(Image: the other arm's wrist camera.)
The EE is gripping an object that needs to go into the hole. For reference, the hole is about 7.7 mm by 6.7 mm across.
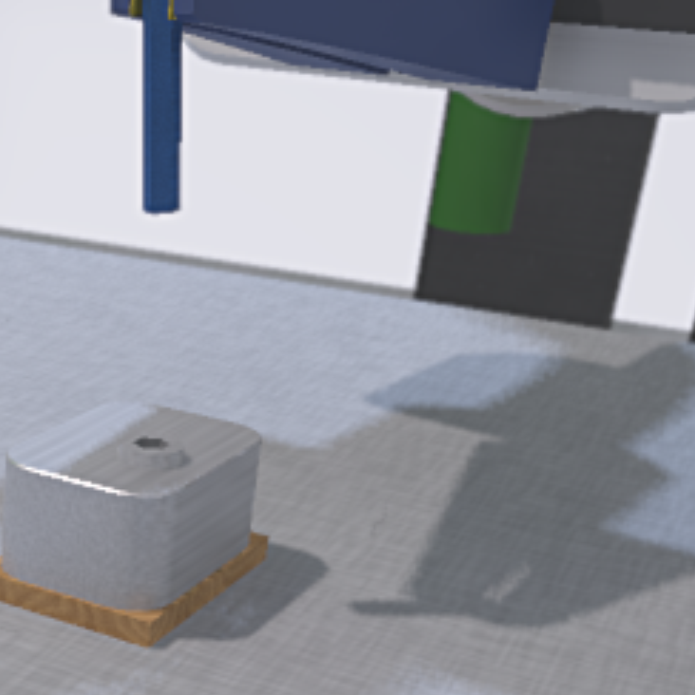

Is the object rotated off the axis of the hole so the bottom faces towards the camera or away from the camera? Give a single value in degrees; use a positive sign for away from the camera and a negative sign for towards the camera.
-2

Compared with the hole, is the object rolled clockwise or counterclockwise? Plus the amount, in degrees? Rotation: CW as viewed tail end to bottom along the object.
Unclear from this view: somewhere between 21° clockwise and 14° counterclockwise. A closer look or another angle would help.

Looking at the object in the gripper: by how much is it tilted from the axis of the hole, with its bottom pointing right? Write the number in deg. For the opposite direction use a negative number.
5

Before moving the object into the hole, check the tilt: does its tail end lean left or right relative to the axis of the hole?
left

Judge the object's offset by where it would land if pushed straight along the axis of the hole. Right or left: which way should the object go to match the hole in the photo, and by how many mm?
Right, 2.2 mm

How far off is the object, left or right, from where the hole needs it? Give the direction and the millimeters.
2.2 mm left
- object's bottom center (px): (161, 212)
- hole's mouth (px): (151, 443)
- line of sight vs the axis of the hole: 71°
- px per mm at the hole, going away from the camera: 1.6
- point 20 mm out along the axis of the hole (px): (160, 346)
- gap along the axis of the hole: 46.4 mm
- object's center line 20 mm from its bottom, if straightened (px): (171, 98)
